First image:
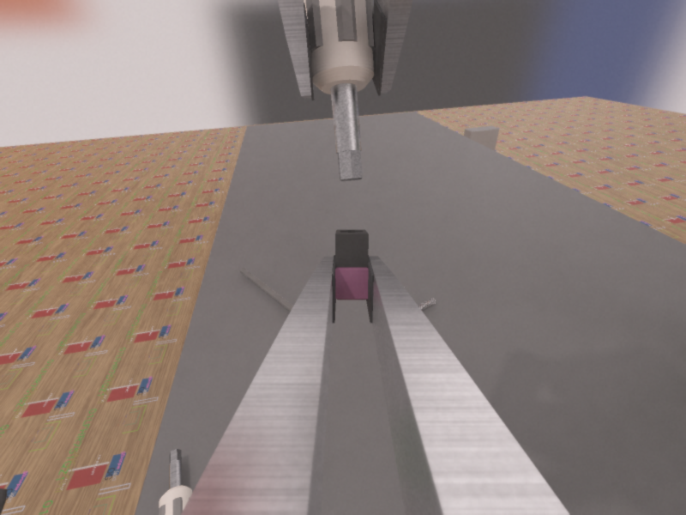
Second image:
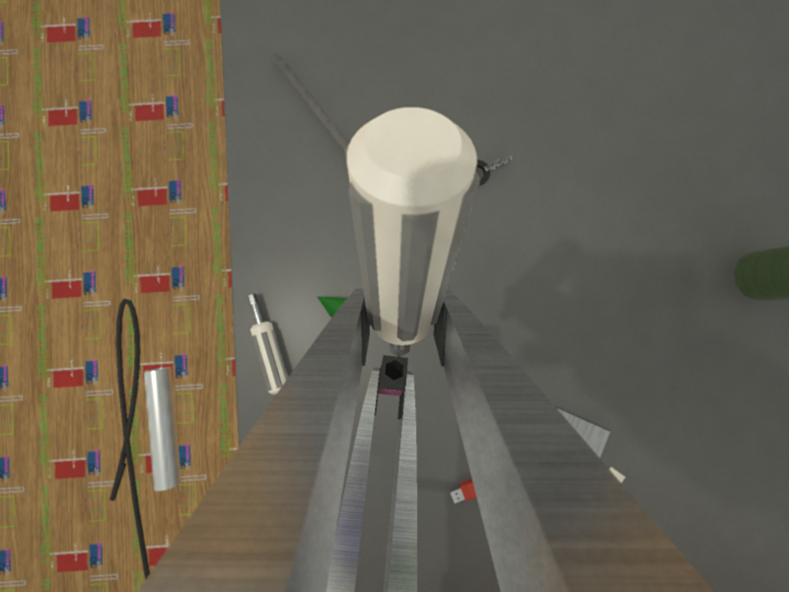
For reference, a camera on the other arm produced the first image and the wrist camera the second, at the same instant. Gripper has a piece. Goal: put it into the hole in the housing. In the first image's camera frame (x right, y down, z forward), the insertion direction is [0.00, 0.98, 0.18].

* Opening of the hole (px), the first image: (351, 231)
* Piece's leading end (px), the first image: (351, 180)
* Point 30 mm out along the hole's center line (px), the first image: (351, 144)
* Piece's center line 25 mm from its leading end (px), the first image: (345, 107)
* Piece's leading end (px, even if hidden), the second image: (399, 346)
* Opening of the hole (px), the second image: (394, 369)
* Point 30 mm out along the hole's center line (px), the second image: (402, 348)
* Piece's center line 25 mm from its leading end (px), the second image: (401, 324)
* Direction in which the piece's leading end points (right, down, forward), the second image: [-0.01, 0.44, 0.90]
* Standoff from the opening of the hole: 18.2 mm
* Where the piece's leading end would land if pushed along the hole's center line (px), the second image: (395, 359)
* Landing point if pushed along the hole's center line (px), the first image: (350, 230)
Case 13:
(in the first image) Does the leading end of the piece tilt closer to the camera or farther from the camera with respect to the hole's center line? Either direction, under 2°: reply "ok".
ok
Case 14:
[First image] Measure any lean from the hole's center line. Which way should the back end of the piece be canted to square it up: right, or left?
It should be canted right.
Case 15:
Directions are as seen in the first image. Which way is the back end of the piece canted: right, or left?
It's canted left.
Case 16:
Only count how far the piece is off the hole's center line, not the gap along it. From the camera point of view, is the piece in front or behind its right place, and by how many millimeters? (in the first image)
Behind, 4.7 mm
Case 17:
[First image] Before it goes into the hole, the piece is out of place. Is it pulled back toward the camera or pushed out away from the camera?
Pushed out
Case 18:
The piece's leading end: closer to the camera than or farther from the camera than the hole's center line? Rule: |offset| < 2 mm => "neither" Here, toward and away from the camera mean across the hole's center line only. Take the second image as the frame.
Farther
